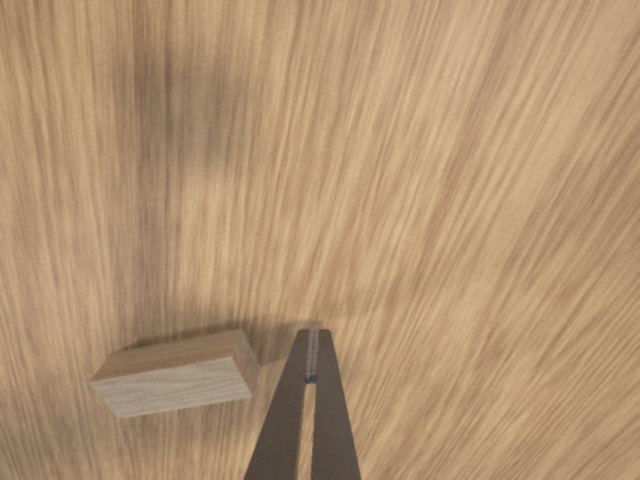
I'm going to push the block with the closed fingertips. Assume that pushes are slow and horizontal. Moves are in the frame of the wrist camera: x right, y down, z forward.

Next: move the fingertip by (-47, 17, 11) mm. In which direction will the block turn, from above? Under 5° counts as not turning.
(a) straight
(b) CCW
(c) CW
a

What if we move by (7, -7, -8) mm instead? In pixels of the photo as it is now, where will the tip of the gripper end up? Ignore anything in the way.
(331, 322)
